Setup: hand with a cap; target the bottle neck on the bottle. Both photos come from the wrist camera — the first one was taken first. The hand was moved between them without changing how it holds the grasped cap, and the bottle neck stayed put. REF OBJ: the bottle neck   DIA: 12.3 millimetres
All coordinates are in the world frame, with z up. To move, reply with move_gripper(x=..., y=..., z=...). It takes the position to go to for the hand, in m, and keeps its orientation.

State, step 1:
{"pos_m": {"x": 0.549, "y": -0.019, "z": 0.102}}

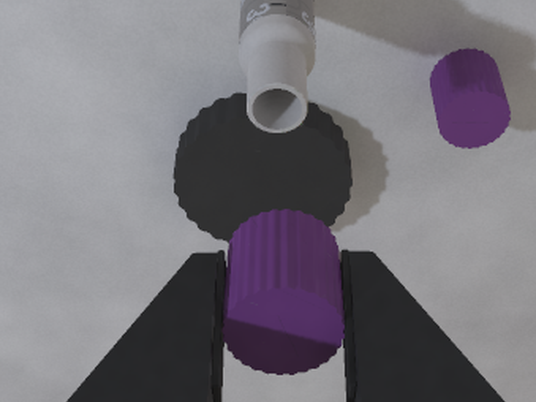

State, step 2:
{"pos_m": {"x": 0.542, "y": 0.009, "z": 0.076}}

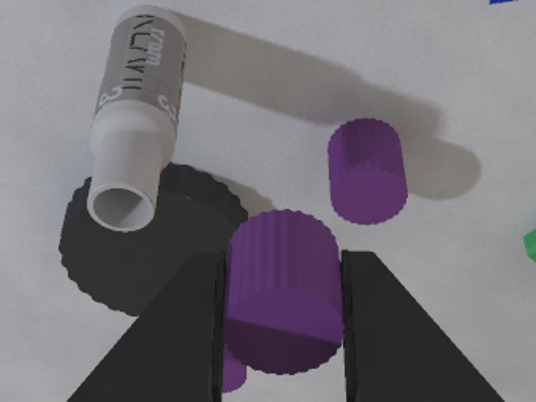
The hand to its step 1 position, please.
move_gripper(x=0.549, y=-0.019, z=0.102)
